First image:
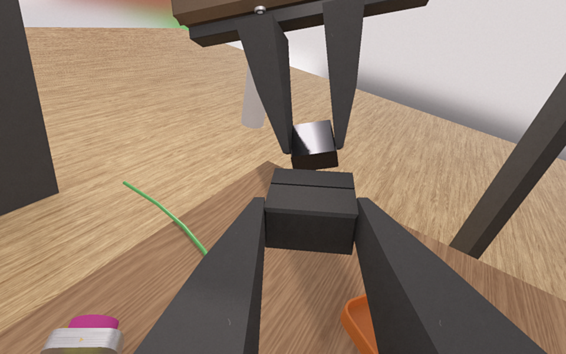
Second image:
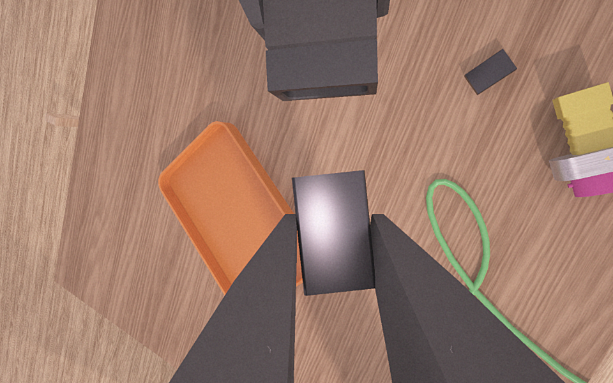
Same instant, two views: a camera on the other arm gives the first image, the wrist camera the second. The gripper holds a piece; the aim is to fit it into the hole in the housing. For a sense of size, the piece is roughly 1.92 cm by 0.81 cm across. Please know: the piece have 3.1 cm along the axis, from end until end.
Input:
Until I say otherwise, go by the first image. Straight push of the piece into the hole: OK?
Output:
Not yet. Tilt the piece's rear end 4° right and 3° away from the camera, pivoting on its tip. Twist it 11° counterclockwise, as seen from its rear end. Then slide it straight in.
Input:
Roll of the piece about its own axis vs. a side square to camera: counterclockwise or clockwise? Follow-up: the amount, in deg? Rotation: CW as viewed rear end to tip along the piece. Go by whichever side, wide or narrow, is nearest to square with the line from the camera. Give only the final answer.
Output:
4° clockwise
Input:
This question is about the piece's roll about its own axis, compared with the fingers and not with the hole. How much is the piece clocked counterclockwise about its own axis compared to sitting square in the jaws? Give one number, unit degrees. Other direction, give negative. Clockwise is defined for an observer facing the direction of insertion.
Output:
0
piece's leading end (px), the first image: (314, 162)
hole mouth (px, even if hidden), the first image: (312, 189)
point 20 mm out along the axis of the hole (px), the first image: (314, 162)
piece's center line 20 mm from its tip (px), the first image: (313, 139)
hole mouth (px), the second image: (325, 92)
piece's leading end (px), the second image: (327, 174)
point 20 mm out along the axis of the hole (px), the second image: (327, 169)
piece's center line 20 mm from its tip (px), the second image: (334, 247)
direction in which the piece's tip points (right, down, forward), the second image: [-0.10, -0.99, -0.03]
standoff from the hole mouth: 21.4 mm
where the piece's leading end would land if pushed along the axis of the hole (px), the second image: (324, 93)
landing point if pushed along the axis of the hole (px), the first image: (312, 190)
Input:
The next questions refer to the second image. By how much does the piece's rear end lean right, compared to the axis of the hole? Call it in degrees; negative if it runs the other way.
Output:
4
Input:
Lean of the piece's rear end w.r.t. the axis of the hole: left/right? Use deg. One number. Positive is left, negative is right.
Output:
-4
